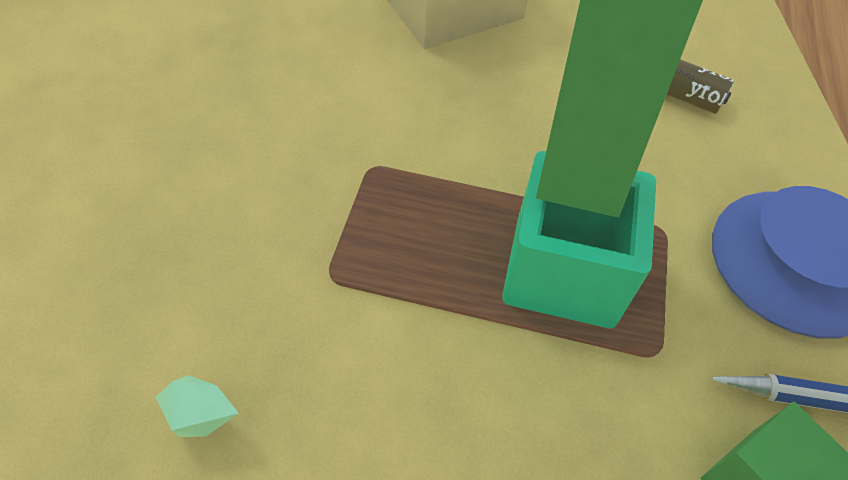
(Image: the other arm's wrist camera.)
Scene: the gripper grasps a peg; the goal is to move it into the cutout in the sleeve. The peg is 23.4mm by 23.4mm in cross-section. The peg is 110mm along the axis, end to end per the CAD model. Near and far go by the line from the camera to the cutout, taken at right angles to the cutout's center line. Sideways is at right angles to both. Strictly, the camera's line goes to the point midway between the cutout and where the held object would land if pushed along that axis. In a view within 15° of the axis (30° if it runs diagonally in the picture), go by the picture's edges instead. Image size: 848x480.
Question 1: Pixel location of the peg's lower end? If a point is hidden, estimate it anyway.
[583, 178]

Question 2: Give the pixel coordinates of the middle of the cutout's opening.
[590, 208]

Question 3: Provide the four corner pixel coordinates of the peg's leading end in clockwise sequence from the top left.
[550, 143], [628, 160], [618, 217], [535, 198]

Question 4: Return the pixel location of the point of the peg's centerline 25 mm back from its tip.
[602, 113]

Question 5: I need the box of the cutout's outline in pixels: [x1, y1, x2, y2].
[541, 167, 636, 252]

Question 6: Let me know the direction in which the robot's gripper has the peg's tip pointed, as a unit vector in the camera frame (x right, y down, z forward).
[-0.02, 0.61, 0.79]

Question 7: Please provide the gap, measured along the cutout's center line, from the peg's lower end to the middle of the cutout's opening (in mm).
3.6

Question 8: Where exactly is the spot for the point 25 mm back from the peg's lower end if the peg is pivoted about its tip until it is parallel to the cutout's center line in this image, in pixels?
[606, 117]

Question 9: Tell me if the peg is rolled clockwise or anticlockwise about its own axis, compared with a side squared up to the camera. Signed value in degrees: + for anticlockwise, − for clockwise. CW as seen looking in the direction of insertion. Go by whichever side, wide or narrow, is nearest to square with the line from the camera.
+3

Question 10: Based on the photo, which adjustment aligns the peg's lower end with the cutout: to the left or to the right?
right

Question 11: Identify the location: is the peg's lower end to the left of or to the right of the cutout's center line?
left

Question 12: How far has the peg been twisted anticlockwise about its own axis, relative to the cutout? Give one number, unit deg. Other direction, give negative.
-3

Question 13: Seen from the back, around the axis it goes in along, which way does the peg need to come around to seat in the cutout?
Counterclockwise

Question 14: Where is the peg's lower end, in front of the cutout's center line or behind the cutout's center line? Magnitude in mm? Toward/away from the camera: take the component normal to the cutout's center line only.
6.5 mm behind

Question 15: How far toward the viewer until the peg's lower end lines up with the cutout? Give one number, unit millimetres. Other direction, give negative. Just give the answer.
+6.5

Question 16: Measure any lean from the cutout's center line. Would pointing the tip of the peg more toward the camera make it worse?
Yes

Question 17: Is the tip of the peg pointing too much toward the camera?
Yes

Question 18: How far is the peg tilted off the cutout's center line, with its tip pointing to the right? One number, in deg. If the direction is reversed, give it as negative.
+3

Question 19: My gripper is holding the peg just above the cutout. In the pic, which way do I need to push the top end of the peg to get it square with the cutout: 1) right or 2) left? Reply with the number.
1
